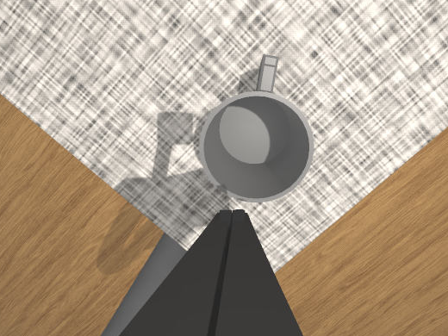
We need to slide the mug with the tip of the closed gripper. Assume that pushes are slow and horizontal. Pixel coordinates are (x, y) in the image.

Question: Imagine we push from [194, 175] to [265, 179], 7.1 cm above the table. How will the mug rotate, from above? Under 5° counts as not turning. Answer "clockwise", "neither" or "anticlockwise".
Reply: anticlockwise
